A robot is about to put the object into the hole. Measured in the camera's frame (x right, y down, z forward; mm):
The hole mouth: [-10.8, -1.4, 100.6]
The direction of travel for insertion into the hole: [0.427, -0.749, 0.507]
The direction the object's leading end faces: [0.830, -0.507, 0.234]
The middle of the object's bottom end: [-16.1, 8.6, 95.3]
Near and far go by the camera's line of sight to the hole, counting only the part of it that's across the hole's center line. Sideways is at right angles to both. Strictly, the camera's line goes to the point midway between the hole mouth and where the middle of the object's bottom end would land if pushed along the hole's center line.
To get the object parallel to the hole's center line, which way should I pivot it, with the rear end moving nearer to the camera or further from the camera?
nearer
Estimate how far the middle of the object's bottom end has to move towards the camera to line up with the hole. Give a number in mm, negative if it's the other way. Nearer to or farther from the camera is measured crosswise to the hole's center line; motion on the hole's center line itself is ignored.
1.1
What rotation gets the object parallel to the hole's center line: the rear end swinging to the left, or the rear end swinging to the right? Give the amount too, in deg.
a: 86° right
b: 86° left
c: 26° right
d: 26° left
c
